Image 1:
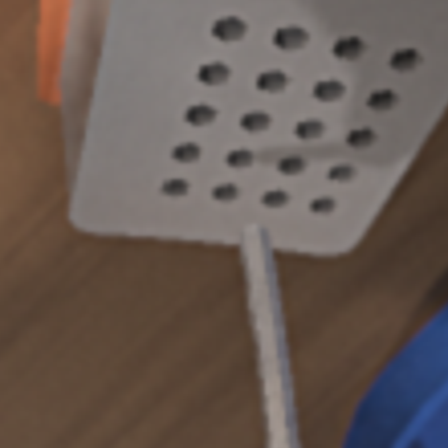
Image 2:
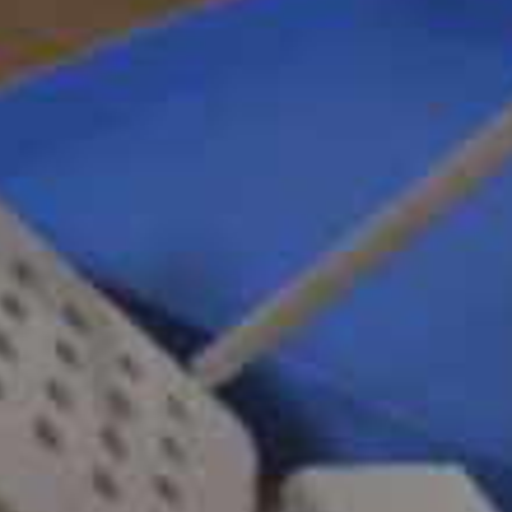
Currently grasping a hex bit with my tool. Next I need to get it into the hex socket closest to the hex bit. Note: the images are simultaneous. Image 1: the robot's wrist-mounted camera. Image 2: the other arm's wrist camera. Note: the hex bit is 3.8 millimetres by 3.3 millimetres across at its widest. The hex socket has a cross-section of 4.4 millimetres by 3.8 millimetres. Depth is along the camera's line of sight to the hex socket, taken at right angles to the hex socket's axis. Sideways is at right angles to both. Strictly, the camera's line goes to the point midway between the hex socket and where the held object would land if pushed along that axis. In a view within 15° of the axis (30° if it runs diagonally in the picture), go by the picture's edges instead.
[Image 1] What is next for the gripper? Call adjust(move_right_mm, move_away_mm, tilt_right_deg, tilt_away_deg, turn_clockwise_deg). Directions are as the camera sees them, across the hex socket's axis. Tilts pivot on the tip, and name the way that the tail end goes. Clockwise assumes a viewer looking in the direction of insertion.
adjust(0.0, 0.0, 0, 0, 0)
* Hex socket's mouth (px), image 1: (241, 159)
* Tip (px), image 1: (253, 231)
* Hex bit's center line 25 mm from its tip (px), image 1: (278, 411)
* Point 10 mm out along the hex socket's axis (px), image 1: (251, 219)
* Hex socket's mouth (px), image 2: (114, 442)
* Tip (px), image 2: (202, 375)
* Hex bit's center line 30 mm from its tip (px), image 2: (444, 184)
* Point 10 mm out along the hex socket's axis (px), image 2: (188, 386)
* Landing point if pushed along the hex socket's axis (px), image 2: (114, 442)
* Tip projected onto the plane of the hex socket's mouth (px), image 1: (241, 159)
